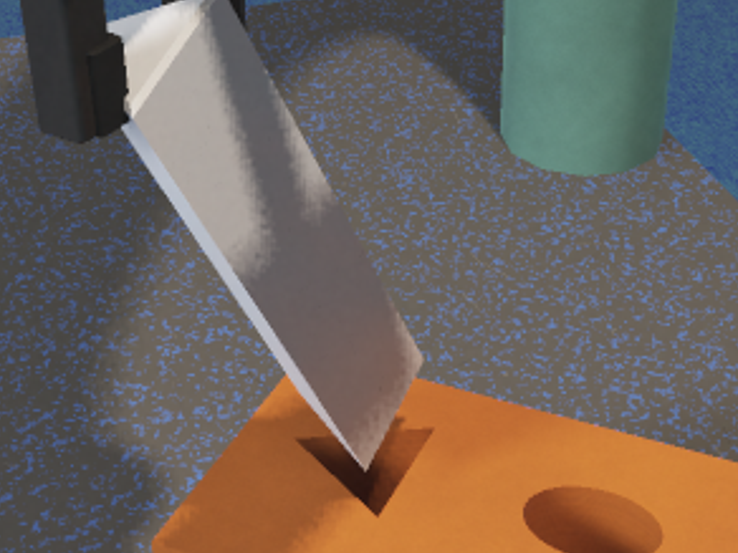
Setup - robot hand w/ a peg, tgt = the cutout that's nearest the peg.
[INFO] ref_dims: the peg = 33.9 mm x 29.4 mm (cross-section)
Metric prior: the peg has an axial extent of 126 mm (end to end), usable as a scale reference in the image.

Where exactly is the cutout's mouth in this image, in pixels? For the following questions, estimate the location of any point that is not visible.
(369, 460)

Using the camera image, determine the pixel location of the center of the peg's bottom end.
(364, 409)

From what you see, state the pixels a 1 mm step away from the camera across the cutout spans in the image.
2.6

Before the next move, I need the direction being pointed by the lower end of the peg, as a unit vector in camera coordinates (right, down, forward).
[0.29, 0.59, 0.75]

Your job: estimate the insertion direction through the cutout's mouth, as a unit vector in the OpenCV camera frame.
[-0.02, 0.81, 0.58]

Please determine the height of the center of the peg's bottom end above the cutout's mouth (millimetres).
15.8 mm

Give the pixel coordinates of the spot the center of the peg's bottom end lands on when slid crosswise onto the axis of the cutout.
(368, 412)

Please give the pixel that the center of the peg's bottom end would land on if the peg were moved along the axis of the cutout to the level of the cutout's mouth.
(365, 456)

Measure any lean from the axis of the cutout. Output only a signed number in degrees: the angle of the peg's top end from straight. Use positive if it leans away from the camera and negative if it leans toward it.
-15

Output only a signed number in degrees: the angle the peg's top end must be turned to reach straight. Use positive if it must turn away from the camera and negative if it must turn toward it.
15

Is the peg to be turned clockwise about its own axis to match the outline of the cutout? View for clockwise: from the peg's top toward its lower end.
no

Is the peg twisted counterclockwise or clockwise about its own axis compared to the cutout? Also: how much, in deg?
clockwise, 6°

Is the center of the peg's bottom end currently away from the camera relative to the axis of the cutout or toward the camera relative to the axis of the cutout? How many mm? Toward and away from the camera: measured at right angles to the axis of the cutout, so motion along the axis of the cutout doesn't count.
away, 1.4 mm

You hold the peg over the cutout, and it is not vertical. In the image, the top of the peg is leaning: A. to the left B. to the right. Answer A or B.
A

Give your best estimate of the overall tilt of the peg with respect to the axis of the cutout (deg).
24°
